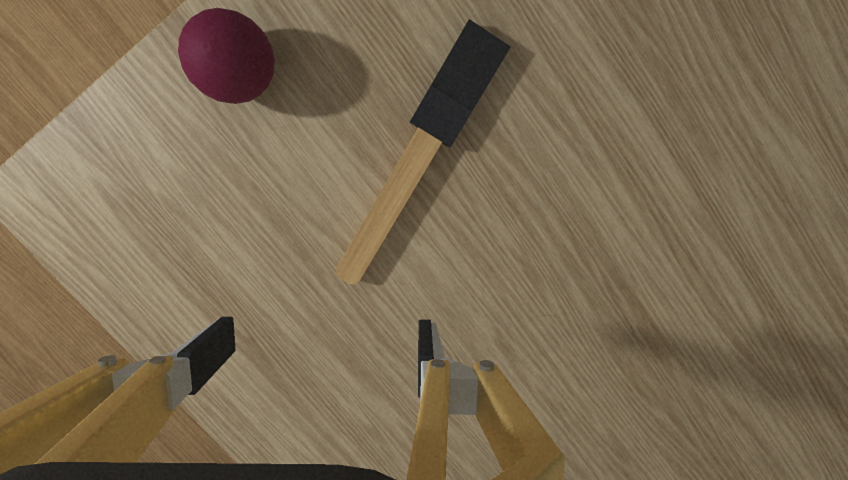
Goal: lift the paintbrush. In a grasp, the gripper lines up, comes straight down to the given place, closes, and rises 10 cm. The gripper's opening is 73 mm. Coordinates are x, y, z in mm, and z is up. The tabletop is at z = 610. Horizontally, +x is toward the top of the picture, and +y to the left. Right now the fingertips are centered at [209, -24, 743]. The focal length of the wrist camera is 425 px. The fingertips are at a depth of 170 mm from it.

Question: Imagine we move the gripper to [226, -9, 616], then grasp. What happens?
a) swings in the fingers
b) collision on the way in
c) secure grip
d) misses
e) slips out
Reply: c

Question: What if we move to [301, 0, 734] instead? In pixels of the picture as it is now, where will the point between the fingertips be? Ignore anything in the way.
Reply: [256, 96]

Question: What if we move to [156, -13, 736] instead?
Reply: [309, 440]
